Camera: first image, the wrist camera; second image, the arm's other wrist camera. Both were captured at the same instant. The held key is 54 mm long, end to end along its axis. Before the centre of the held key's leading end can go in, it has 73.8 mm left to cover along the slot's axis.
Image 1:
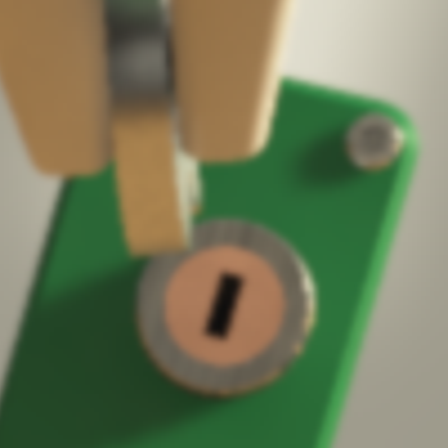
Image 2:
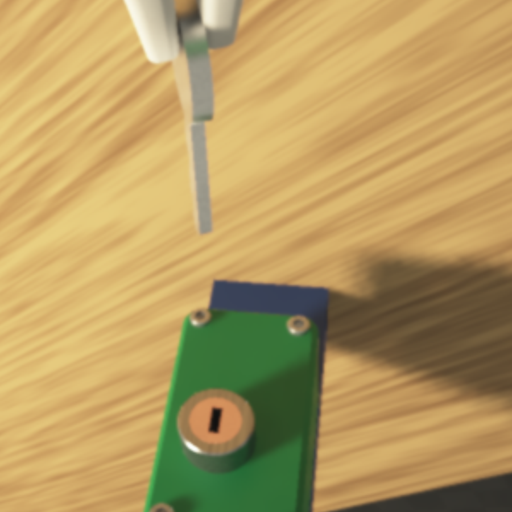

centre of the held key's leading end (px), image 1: [182, 188]
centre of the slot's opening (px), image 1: [224, 305]
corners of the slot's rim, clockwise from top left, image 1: [221, 270], [245, 276], [226, 341], [202, 334]
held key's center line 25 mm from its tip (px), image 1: [164, 133]
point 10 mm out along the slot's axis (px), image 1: [224, 294]
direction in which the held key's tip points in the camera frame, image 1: [0.20, 0.00, 0.98]
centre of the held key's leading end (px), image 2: [203, 230]
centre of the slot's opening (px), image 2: [215, 420]
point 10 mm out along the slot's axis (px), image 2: [212, 399]
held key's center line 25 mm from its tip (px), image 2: [195, 136]
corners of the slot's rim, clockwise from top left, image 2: [212, 407], [222, 408], [218, 433], [207, 432]
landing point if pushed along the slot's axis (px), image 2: [229, 421]
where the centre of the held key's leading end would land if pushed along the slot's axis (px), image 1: [192, 298]
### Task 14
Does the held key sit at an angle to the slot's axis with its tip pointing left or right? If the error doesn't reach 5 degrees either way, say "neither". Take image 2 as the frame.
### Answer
neither
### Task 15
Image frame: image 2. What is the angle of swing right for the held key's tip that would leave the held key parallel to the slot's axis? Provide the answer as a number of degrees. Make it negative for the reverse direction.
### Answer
2
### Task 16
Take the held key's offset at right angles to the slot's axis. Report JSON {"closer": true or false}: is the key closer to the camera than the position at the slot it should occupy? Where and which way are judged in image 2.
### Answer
{"closer": true}
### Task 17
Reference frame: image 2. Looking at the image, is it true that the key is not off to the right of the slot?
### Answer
No
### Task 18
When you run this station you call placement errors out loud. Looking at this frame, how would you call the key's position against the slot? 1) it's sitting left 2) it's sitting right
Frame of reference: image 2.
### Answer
2
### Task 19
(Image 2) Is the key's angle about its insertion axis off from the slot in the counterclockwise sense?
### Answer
Yes.
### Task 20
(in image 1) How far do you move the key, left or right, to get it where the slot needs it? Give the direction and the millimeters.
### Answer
3.6 mm right
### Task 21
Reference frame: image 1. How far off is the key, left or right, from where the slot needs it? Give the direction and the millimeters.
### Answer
3.6 mm left
